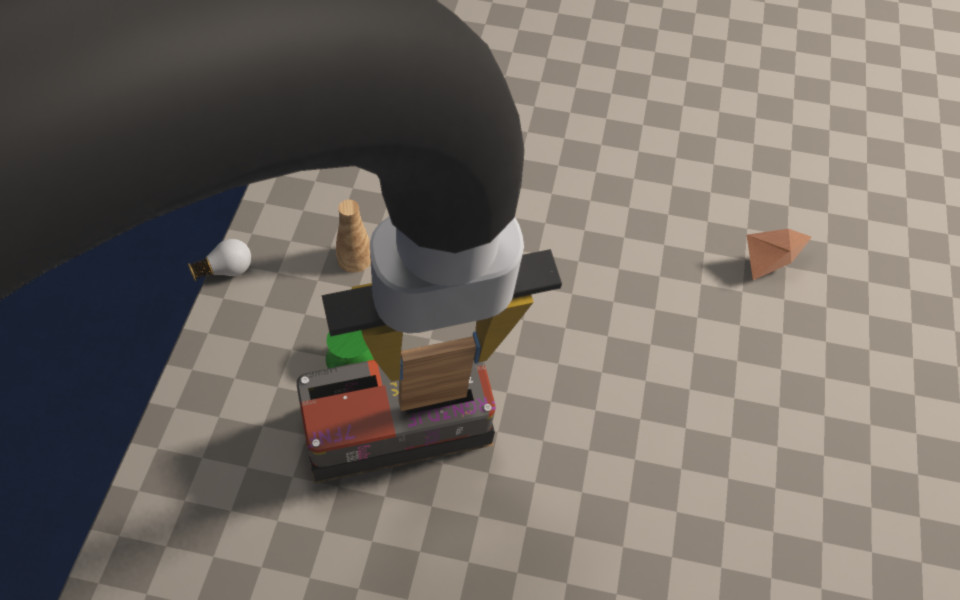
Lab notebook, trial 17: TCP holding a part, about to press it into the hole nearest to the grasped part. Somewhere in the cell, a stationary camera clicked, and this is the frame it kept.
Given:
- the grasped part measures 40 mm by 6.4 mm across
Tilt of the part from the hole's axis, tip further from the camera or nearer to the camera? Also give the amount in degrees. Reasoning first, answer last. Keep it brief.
Tip at (432,399)
50 mm back along its center line: (436,366)
If it were straight, that would be at (434,368)
The difference has a component of 1.6 px further from the camera
At about 1.69 px/mm, that's 1.6 / 1.69 = 0.9 mm
Its rear end leans asin(0.9 / 50) = 1° that way, so its tip points nearer to the camera
So: nearer, 1 degree
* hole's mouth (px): (439,401)
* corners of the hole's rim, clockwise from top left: (404,402), (471,388), (474,400), (406,414)
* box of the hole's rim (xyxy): [404, 388, 474, 414]
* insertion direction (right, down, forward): [-0.07, 0.43, 0.90]
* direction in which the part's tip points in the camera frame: [-0.08, 0.45, 0.89]
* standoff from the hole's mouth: 7.0 mm
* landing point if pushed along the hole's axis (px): (432,403)
